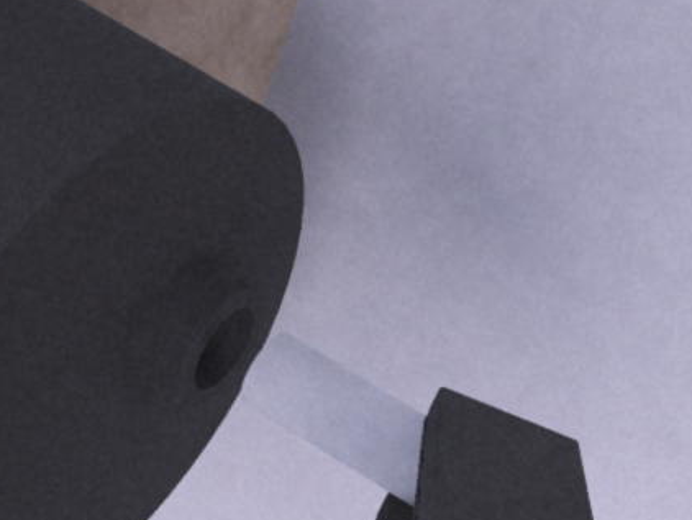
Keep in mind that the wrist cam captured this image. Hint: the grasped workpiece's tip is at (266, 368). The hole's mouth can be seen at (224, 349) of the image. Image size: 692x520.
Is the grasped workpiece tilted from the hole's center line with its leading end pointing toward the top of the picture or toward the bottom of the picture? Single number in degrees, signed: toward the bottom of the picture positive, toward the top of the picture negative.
0
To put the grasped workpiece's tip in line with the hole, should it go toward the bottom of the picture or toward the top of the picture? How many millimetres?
down, 0.8 mm
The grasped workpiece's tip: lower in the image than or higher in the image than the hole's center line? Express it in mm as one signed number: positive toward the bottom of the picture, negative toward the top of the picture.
-0.8
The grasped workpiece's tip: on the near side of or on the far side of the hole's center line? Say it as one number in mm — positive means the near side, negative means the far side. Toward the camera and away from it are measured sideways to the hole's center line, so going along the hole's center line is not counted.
0.1
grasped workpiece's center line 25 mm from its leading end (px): (405, 451)
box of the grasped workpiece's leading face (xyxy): [240, 332, 291, 403]
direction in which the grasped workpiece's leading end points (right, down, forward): [-0.86, -0.51, 0.07]
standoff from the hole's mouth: 7.1 mm
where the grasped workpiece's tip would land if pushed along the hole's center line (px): (227, 344)
